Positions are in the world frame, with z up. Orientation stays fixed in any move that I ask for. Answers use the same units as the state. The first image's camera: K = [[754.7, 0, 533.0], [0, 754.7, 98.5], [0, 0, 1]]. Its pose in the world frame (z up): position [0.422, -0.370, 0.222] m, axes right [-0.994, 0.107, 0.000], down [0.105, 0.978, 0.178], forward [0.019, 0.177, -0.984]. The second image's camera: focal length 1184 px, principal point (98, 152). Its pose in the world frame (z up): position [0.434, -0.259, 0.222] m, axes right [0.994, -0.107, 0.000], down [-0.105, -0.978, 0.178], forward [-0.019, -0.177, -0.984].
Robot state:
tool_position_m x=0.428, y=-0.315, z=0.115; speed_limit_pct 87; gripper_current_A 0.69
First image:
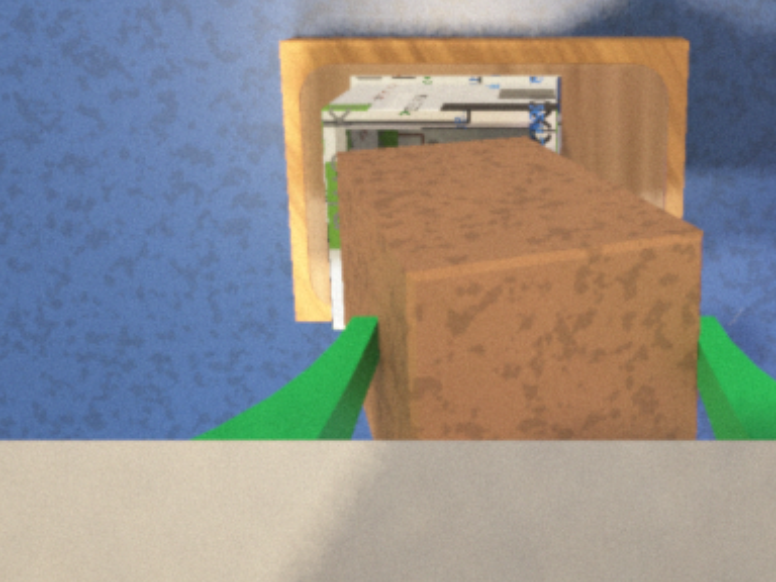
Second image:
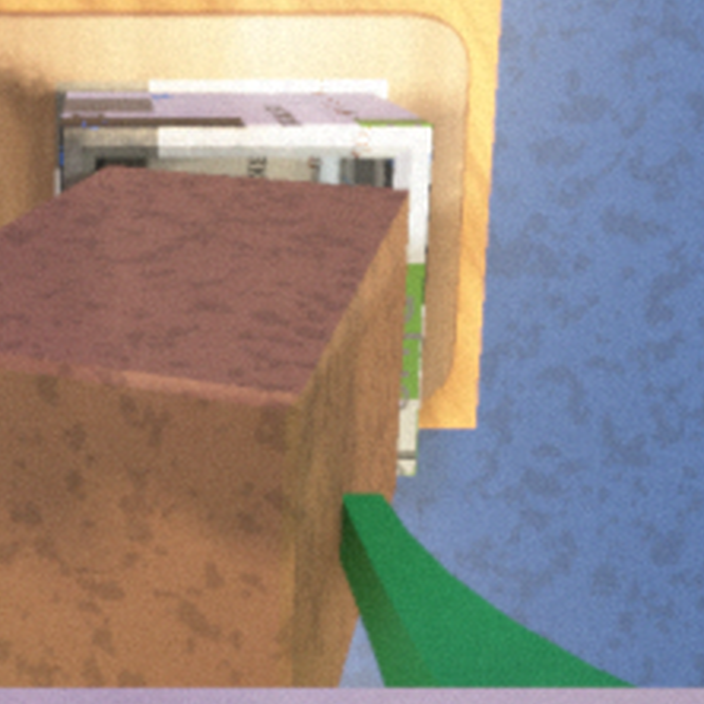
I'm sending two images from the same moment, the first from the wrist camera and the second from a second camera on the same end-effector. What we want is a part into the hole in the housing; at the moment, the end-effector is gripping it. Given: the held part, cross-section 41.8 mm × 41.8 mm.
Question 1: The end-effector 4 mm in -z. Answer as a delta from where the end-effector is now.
x=0.000, y=0.000, z=-0.004
